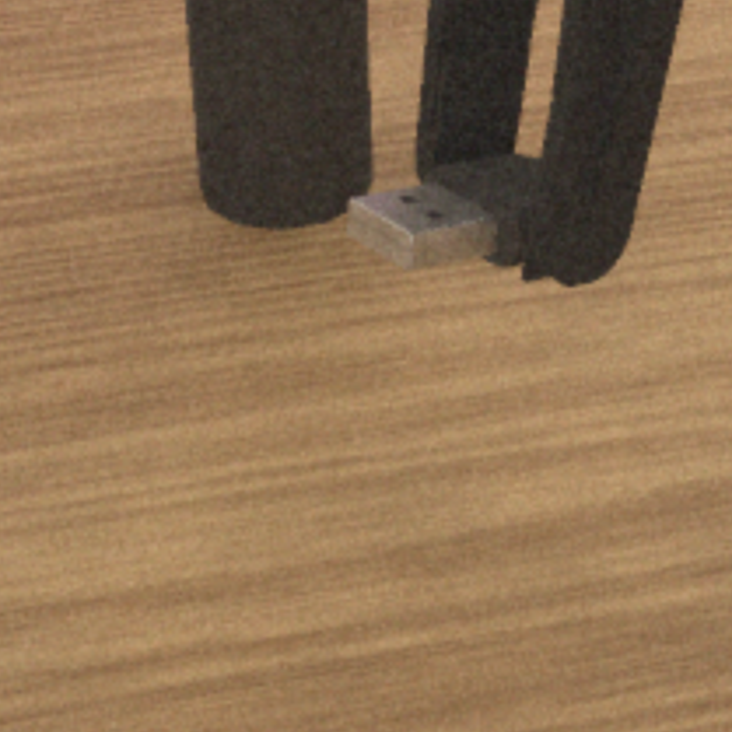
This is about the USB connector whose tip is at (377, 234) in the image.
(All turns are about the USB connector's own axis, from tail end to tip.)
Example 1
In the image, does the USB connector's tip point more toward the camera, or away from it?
toward

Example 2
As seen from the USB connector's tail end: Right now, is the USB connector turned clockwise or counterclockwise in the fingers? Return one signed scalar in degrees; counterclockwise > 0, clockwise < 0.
-5.5
